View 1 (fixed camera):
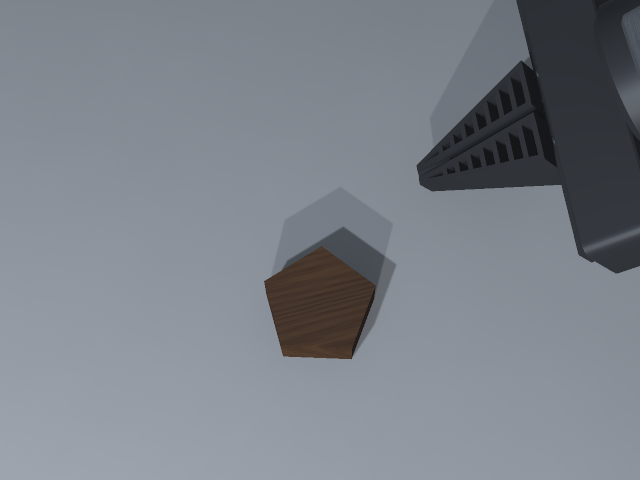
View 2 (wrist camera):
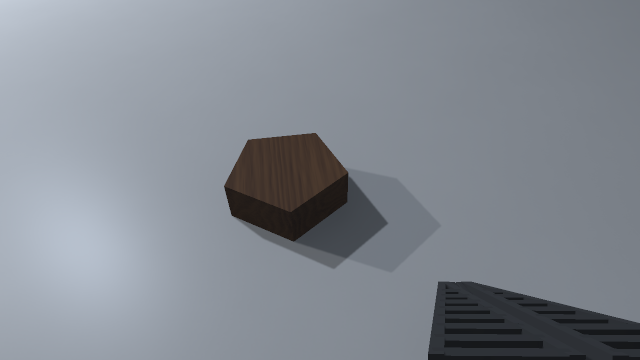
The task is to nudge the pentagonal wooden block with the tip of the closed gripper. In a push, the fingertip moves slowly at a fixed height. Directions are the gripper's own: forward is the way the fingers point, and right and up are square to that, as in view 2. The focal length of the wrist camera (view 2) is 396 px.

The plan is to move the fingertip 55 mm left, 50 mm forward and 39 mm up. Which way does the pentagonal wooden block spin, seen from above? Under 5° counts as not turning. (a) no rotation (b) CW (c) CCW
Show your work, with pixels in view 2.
The push goes from [454, 298] to [295, 169].
In view 2, it goes mostly left.
The center of mass is at [287, 181]. Projected to the push's height, it's at [286, 177].
The push's line passes above the center of mass.
Pushing left, above the center of mass, turns it counterclockwise.
Answer: c
